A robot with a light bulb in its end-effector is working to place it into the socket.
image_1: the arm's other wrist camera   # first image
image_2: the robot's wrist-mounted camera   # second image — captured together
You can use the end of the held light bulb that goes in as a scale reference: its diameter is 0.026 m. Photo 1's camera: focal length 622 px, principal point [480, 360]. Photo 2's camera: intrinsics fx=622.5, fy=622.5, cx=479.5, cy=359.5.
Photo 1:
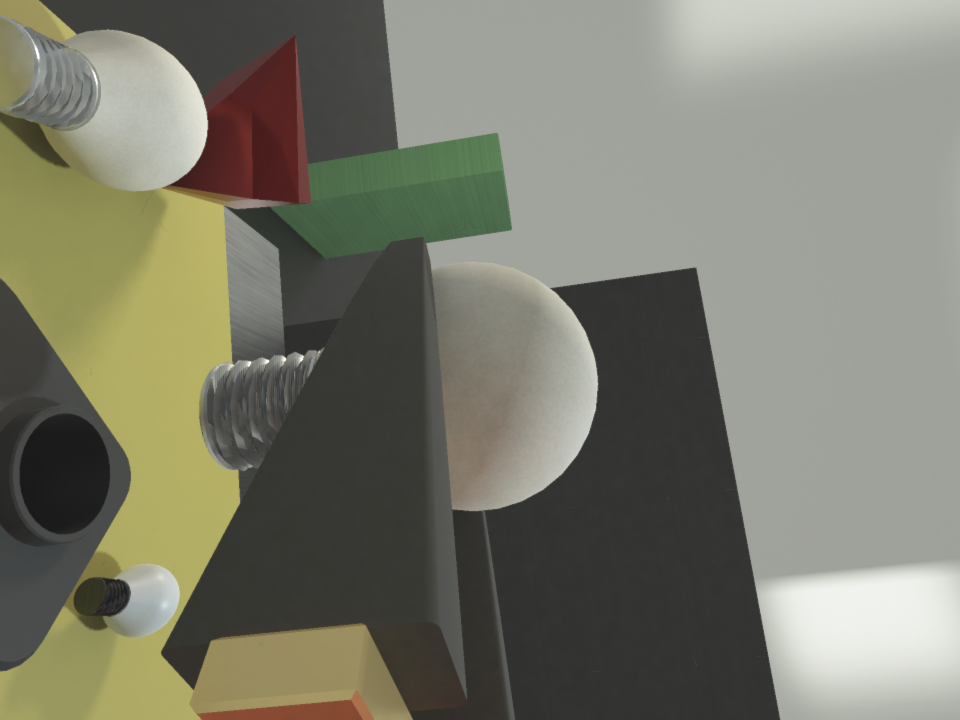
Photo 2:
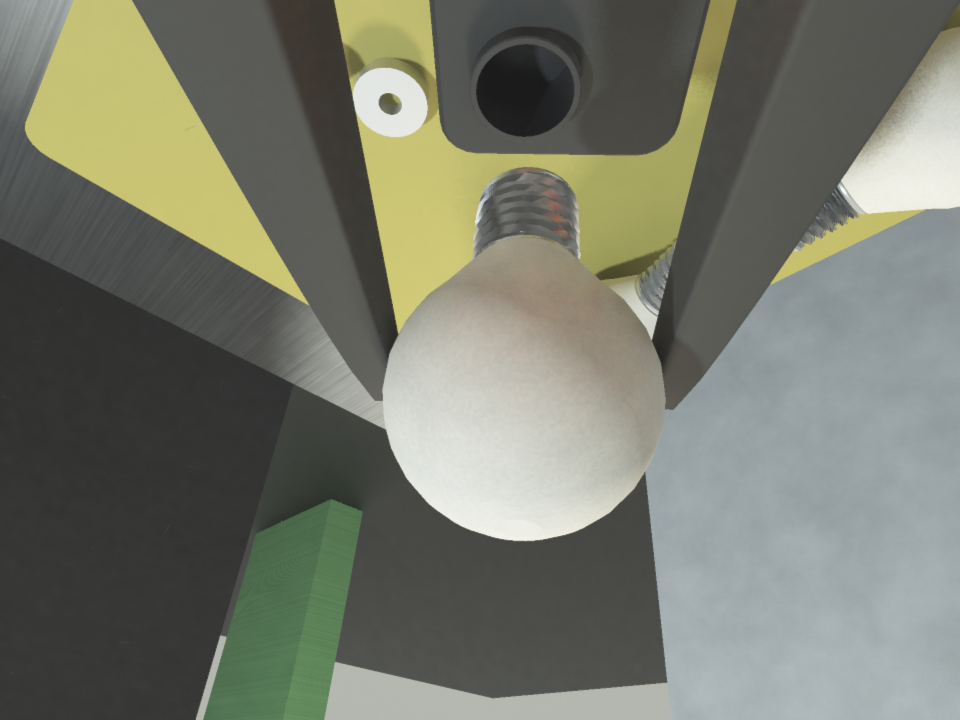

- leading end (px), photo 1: [226, 417]
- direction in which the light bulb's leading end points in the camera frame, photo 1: [-0.99, 0.13, 0.09]
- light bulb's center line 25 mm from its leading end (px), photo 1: [329, 403]
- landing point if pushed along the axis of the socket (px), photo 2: [529, 128]
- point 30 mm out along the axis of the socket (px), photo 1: [194, 457]
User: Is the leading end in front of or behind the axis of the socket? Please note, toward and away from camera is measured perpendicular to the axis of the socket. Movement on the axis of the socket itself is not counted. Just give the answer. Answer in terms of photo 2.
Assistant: behind
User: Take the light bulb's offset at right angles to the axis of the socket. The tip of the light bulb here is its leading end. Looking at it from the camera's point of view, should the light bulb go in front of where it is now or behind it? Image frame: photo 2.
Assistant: front
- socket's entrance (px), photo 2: [525, 93]
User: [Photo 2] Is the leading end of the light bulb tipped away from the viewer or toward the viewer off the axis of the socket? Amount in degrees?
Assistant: 0°
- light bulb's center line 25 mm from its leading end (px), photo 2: [525, 276]
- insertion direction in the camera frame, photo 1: [-0.99, 0.13, 0.09]
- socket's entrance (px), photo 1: [69, 472]
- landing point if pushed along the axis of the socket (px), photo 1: [88, 435]
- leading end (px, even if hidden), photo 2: [527, 206]
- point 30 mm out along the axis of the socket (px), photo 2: [522, 159]
